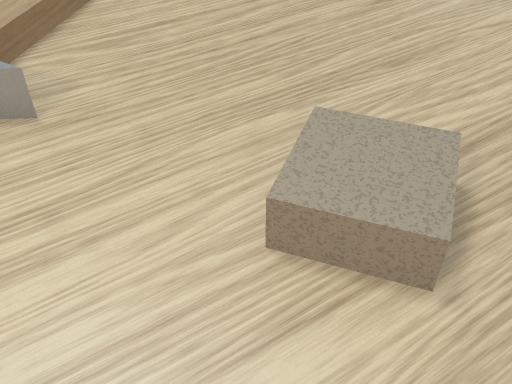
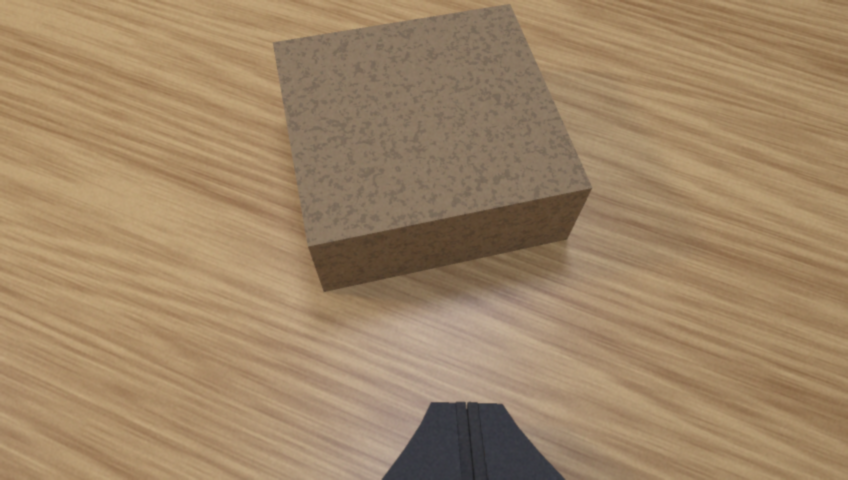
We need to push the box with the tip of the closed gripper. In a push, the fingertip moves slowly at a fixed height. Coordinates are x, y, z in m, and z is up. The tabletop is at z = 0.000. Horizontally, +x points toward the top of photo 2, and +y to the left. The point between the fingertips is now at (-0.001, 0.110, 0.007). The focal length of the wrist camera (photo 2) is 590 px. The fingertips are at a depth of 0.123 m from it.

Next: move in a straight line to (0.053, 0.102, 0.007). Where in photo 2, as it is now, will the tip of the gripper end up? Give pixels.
(489, 200)

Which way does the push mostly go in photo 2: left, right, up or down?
up

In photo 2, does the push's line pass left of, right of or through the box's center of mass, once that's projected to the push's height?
Right of it

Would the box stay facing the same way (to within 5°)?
No

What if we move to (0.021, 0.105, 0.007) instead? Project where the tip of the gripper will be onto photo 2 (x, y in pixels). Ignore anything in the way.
(486, 322)

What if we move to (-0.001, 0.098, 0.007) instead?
(521, 421)

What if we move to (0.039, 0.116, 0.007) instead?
(436, 250)

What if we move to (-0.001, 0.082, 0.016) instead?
(610, 413)
